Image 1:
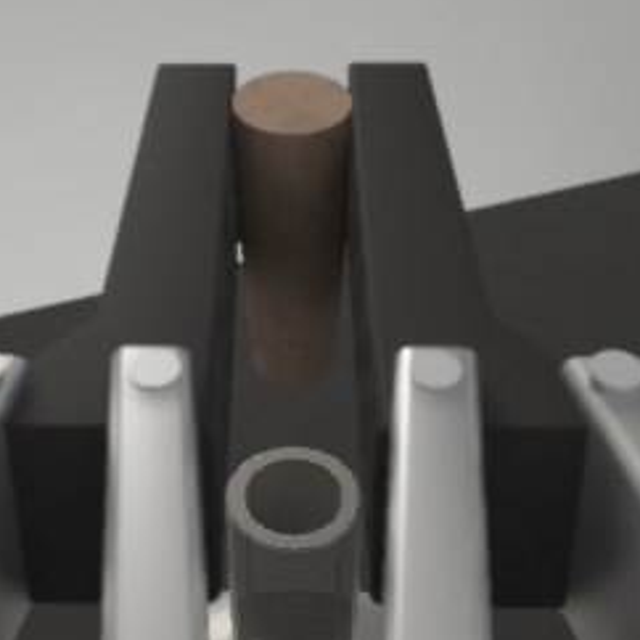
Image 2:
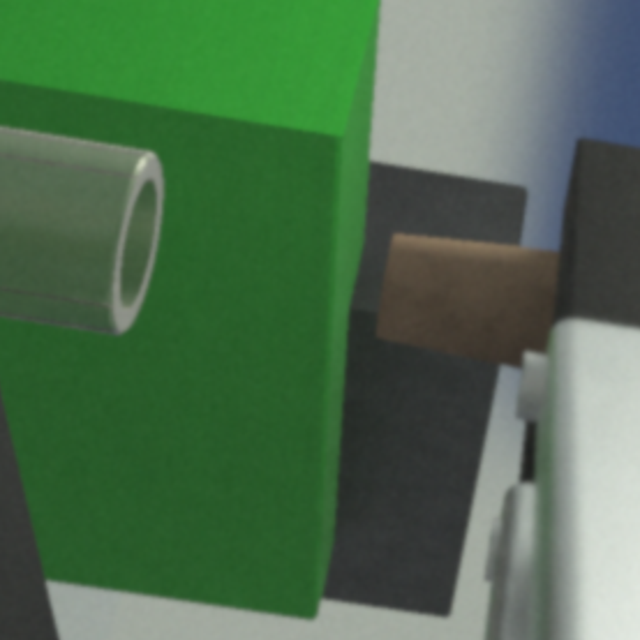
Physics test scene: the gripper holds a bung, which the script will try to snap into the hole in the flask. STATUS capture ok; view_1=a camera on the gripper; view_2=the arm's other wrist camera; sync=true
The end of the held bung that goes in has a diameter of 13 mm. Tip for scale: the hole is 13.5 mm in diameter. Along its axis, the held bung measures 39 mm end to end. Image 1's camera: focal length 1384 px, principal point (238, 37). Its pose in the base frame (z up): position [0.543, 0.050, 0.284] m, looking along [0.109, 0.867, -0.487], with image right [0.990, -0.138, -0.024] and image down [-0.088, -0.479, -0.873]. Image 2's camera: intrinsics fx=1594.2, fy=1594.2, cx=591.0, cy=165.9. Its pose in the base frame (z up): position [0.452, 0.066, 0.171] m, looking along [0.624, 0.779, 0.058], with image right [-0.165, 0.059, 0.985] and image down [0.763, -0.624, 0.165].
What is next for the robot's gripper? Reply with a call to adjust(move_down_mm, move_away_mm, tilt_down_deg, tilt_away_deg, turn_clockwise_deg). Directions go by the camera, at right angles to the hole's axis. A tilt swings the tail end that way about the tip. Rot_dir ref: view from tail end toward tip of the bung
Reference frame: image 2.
adjust(-0.2, 0.0, 0, 0, 0)
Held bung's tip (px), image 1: (293, 356)
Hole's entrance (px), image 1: (293, 495)
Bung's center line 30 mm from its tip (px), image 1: (292, 162)
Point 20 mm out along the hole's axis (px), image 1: (292, 386)
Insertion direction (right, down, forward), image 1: [0.02, 0.87, 0.49]
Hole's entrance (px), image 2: (138, 243)
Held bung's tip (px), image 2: (385, 285)
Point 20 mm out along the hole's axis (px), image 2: (335, 275)
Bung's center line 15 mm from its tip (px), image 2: (531, 309)
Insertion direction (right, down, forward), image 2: [-0.98, -0.17, -0.06]
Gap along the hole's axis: 25.2 mm
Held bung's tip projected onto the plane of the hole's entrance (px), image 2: (138, 245)
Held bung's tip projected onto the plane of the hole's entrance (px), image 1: (294, 496)
